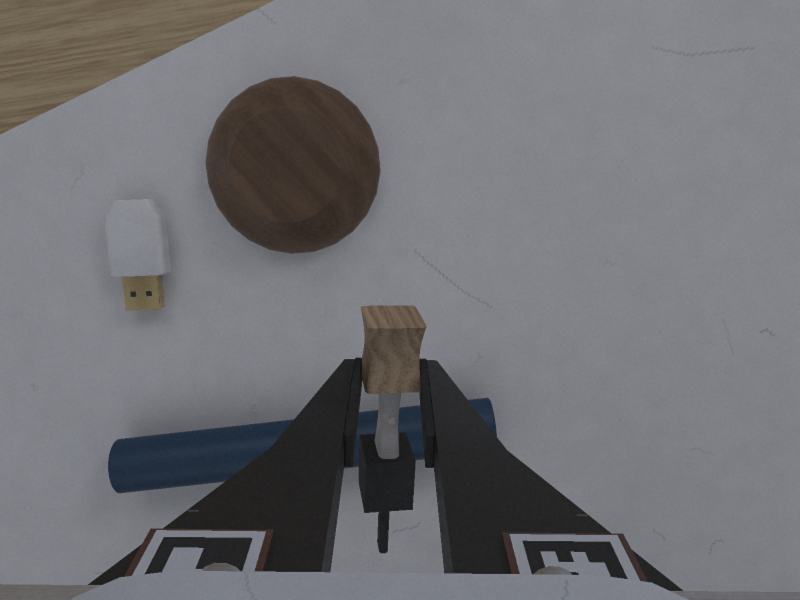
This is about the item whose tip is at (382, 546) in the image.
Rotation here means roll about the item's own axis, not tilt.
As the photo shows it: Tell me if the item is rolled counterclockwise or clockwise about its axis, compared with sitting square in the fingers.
Counterclockwise

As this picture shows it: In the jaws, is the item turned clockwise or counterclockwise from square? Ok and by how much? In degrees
Counterclockwise, 9°

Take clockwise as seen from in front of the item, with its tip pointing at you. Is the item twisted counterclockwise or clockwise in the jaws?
Clockwise
